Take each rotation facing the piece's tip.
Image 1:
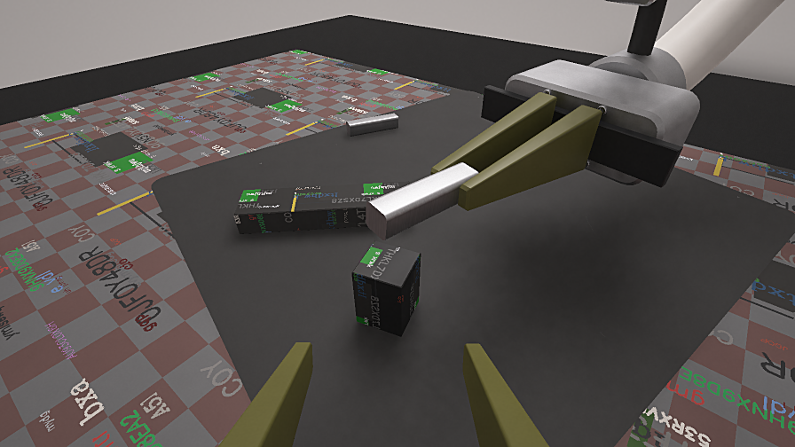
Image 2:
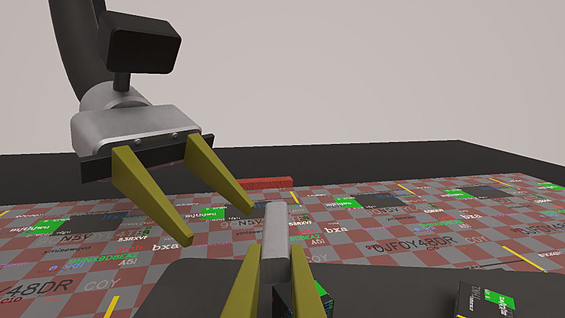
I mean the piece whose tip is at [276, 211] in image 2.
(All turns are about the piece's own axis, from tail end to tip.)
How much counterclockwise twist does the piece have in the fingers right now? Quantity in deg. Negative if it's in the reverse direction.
-5
